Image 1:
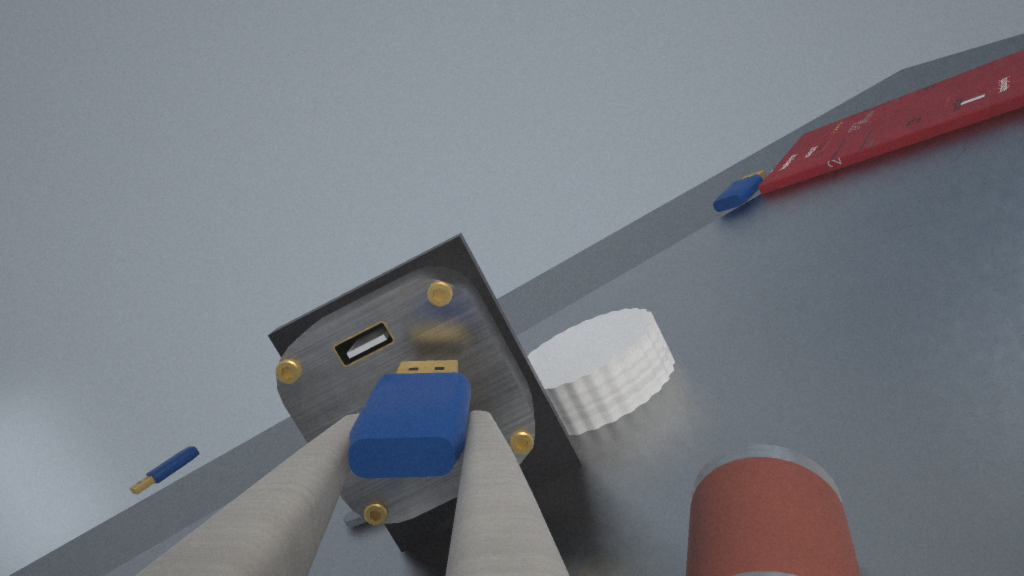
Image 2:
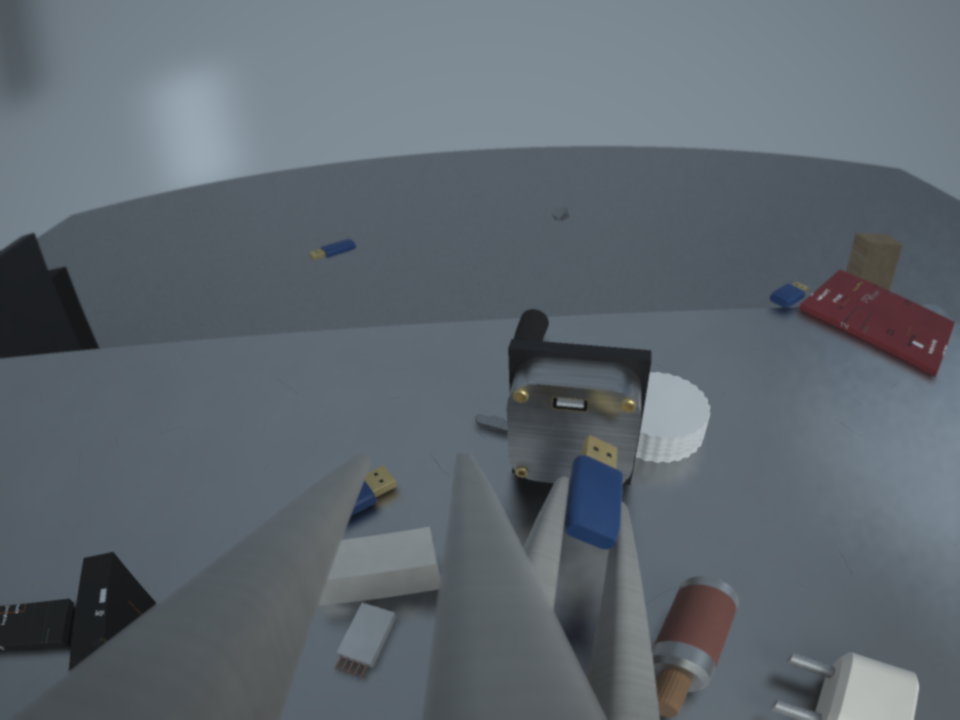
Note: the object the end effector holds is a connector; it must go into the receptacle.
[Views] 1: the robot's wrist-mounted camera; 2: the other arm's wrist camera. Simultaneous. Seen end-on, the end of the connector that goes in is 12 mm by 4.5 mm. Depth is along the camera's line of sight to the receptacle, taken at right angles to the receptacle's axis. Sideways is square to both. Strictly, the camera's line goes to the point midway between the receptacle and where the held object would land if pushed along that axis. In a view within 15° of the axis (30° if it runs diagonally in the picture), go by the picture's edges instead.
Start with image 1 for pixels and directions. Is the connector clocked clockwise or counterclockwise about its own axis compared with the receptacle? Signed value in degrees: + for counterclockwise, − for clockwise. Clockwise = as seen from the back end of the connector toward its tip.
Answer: -26

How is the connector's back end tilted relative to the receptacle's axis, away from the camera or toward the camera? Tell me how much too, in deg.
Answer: 0°

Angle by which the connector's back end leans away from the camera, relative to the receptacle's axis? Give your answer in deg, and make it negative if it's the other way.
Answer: 0

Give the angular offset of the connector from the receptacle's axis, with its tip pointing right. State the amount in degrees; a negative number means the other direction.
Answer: 0

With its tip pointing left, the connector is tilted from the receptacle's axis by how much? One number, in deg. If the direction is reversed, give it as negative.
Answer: 0

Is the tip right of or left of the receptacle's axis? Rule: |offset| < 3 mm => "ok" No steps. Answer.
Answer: Right

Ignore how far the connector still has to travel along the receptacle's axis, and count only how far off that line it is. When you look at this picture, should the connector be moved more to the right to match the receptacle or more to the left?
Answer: left
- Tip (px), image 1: [429, 370]
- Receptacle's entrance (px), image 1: [363, 344]
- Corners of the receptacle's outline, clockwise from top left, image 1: [333, 346], [382, 321], [393, 341], [345, 366]
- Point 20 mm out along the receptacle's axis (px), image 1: [343, 373]
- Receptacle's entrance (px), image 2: [570, 404]
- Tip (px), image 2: [600, 444]
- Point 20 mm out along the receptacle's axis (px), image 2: [563, 442]
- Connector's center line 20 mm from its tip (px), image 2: [596, 486]
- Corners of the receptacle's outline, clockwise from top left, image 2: [552, 397], [587, 400], [586, 411], [552, 408]
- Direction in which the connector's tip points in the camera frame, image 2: [0.22, -0.56, 0.80]
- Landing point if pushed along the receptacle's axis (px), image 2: [601, 428]
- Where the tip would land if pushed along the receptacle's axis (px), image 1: [433, 358]

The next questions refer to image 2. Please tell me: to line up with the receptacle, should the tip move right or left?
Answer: Left

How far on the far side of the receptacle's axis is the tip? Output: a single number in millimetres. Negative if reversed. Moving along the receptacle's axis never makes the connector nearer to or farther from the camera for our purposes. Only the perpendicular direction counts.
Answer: 9.8
